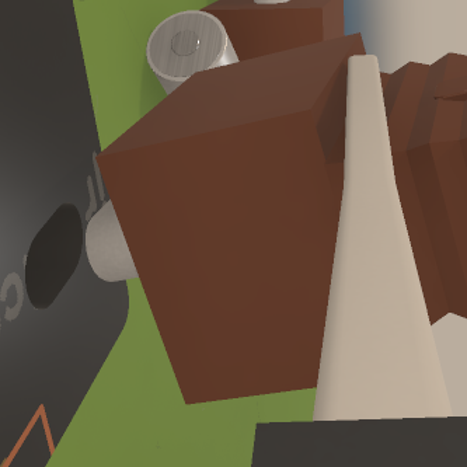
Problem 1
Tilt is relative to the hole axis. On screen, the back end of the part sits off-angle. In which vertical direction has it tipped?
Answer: Up

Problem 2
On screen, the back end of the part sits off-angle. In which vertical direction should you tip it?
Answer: Down

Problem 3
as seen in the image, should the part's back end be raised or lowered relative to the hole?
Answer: it should be lowered.

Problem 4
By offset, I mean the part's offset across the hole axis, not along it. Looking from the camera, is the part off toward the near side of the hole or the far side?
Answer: Far side

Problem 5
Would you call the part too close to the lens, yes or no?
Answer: No

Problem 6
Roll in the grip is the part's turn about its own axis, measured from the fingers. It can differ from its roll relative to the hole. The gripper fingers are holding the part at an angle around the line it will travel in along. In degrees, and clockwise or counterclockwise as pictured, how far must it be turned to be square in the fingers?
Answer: 7 degrees, counterclockwise

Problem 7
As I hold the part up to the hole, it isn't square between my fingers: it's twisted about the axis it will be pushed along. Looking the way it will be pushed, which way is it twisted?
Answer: Clockwise

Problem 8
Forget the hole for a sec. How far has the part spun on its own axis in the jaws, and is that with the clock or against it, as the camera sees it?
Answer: 7 degrees with the clock

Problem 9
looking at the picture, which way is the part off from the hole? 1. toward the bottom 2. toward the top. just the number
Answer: 2

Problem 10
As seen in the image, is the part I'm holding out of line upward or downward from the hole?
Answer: upward

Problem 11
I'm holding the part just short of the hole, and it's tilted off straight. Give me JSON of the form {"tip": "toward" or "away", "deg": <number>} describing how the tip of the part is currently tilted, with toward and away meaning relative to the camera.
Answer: {"tip": "away", "deg": 7}

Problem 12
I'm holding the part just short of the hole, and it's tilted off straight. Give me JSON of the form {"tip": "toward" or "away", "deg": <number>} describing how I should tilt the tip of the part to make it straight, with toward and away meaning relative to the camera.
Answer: {"tip": "toward", "deg": 7}

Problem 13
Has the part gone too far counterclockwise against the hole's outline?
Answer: No

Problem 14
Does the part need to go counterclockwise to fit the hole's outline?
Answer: Yes
